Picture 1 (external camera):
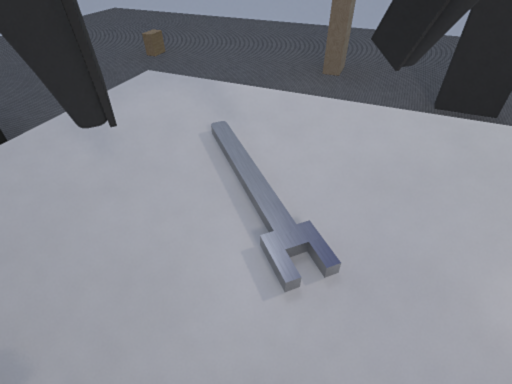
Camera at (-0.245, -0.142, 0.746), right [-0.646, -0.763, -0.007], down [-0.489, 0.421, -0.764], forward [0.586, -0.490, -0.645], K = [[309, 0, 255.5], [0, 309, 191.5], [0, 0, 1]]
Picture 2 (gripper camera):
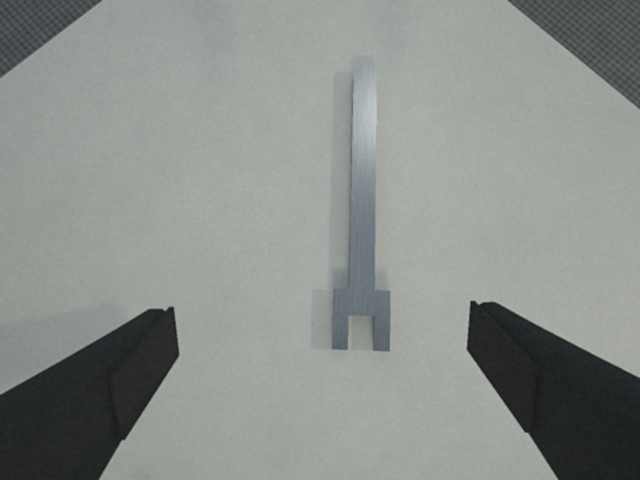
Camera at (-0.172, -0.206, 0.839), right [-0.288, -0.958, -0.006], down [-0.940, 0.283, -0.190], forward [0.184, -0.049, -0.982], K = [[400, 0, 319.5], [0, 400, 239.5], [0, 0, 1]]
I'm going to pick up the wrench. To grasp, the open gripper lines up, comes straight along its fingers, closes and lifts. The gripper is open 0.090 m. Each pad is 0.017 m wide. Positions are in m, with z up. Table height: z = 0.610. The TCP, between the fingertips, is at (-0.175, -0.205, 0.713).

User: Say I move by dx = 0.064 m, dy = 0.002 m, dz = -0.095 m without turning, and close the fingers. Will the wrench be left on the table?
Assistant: Yes
